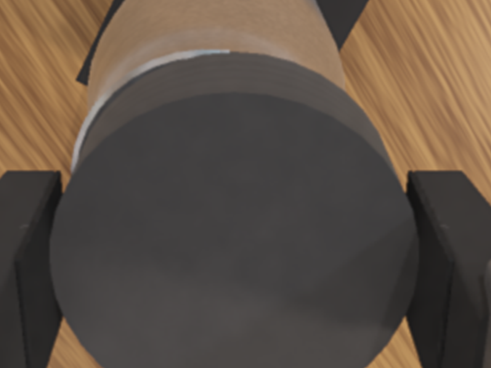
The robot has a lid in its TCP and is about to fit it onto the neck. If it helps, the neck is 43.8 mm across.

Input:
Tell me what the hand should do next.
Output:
Tilt the lid's tail end 3° toward the viewer, pivoting on its leading end. Move the lid 4 mm to the left and 1 mm away from the viewer. Then push it straight on.
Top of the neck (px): [208, 187]
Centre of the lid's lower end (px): [234, 207]
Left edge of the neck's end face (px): [75, 180]
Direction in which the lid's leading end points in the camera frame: [0.00, -0.39, 0.92]
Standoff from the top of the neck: 9 mm
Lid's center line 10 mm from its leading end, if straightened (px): [233, 236]
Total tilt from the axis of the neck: 3°
